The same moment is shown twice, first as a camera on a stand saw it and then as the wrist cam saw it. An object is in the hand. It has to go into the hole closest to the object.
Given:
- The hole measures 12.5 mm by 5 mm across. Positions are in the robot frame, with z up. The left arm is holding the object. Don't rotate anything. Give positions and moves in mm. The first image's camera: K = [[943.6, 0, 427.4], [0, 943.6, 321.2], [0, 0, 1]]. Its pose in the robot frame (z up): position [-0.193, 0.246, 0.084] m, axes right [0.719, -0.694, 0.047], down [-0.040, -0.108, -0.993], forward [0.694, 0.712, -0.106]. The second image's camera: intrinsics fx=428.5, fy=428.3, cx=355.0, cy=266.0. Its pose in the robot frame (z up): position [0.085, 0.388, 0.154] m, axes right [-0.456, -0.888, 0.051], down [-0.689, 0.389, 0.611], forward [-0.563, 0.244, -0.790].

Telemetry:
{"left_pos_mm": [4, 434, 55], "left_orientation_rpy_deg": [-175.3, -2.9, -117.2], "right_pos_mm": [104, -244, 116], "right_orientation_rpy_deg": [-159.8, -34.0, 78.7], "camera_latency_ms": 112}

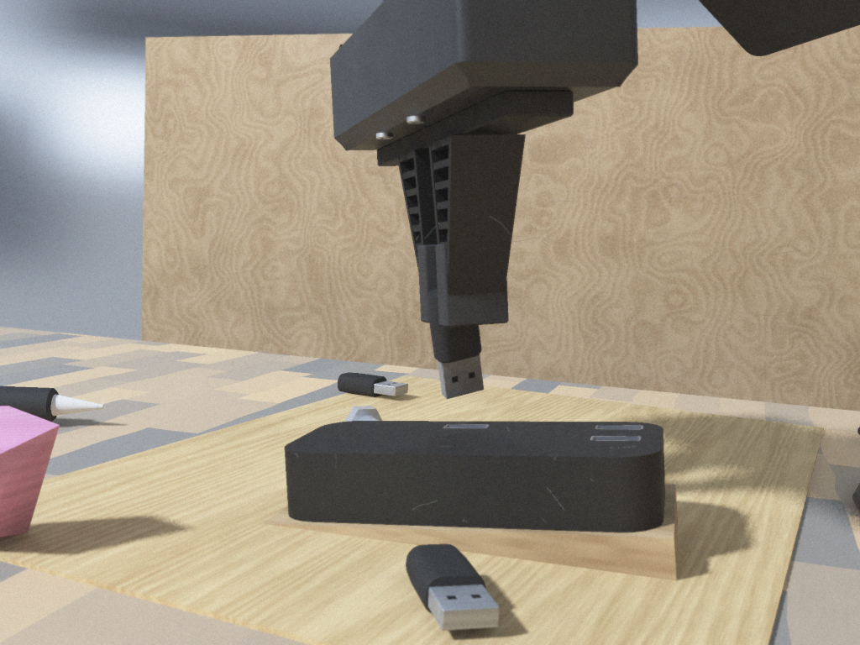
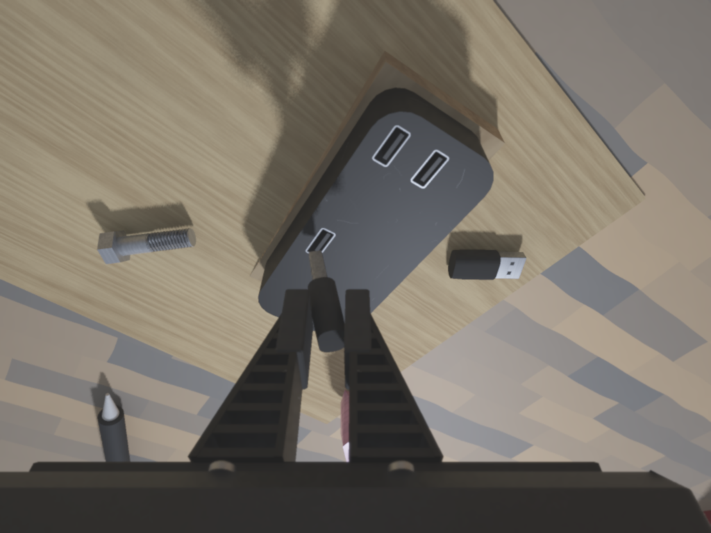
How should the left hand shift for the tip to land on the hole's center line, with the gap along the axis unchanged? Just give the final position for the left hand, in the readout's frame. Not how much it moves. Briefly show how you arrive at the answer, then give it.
Now at [4, 434, 55]
Move by [0, -1, 0]
x: 4 + 0 = 4
y: 434 - 1 = 433
z: 55 + 0 = 55
Answer: [4, 433, 55]
